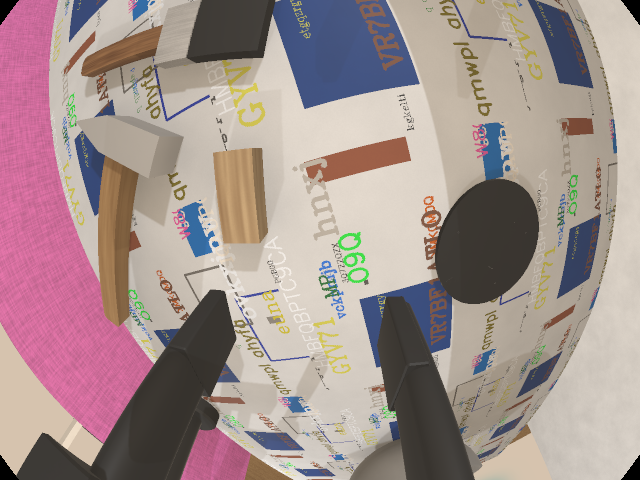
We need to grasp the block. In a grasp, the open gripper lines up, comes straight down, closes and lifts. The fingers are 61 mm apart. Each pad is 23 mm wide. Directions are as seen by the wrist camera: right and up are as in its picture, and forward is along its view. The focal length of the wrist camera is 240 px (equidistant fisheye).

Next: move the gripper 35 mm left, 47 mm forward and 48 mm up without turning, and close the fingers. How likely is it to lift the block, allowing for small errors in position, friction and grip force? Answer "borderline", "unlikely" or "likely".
likely
